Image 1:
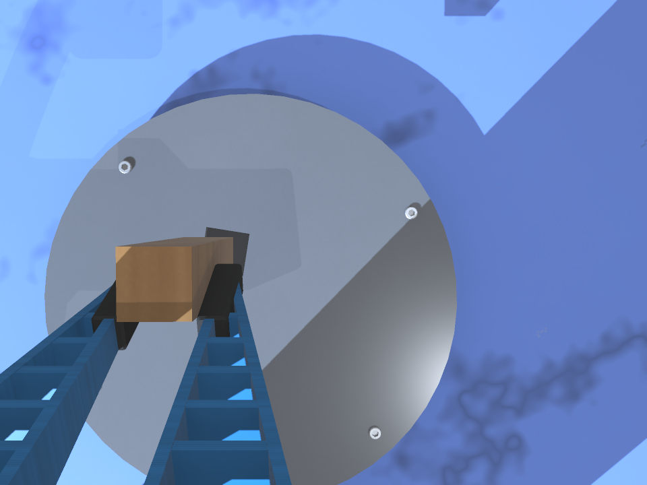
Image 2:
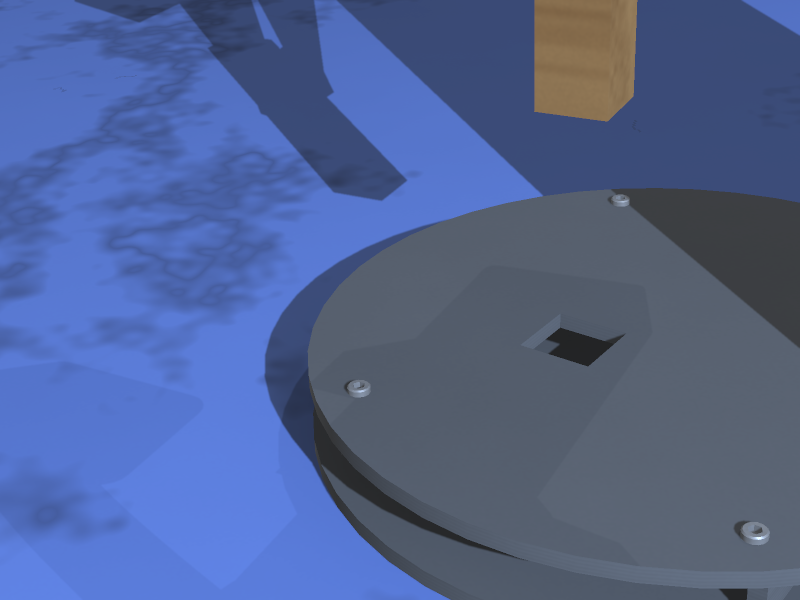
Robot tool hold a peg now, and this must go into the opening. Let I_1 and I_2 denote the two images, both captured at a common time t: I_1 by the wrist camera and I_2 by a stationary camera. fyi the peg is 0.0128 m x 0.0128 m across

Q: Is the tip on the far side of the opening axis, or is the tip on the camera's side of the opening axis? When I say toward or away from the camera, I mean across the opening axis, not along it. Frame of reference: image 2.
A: Far side

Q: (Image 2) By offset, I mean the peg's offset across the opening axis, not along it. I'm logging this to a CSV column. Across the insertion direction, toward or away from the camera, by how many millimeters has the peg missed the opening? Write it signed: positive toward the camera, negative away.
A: -1.5

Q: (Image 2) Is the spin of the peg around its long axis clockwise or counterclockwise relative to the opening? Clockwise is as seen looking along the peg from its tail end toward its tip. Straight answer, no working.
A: Counterclockwise

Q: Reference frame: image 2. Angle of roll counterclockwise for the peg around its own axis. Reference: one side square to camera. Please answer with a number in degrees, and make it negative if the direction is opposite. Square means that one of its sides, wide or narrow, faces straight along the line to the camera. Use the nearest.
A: -21
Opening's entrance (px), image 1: (224, 251)
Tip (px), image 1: (208, 262)
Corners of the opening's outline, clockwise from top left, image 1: (206, 226), (249, 233), (242, 276), (199, 269)
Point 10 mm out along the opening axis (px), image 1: (220, 253)
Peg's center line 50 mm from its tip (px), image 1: (163, 280)
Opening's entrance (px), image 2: (573, 339)
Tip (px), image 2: (584, 103)
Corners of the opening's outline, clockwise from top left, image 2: (520, 345), (560, 313), (626, 333), (588, 366)
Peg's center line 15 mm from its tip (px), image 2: (586, 16)
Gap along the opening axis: 44.5 mm
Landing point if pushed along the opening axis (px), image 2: (579, 335)
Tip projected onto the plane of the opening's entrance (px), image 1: (230, 253)
